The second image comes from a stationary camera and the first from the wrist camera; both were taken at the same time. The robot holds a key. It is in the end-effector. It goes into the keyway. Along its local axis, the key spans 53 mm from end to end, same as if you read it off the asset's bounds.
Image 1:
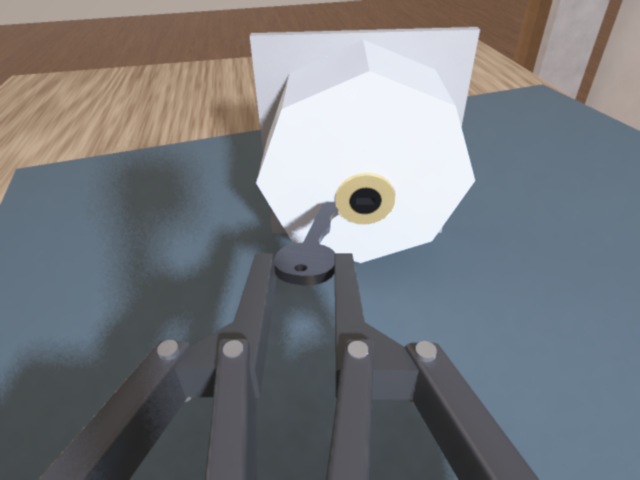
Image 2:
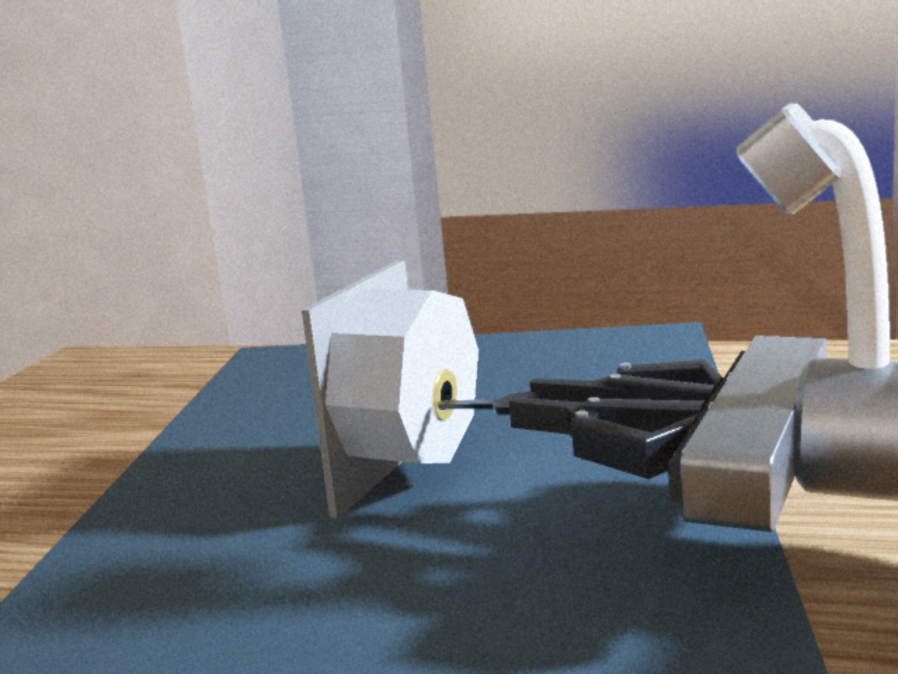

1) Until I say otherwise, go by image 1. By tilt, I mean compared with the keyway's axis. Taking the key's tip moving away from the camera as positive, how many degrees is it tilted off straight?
10.2°

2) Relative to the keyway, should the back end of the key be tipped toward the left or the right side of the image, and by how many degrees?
Toward the right side, 10.7 degrees

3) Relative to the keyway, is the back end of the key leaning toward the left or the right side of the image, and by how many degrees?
Toward the left side, 10.7 degrees

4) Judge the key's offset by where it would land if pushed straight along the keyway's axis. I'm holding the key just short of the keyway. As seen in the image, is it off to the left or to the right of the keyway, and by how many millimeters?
To the left, 12.8 mm

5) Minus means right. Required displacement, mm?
-12.8 mm

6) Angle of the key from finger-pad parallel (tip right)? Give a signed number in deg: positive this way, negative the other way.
+11.3
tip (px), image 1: (332, 204)
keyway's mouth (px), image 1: (365, 201)
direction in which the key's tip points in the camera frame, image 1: [0.23, -0.48, 0.84]
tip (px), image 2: (438, 404)
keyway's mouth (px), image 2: (446, 394)
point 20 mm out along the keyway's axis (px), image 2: (486, 397)
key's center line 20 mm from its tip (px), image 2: (473, 403)
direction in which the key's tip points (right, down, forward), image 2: [-0.77, 0.05, 0.63]
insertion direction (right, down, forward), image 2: [-0.90, -0.05, 0.43]
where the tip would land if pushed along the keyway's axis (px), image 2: (434, 404)
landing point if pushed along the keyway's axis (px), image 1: (332, 201)
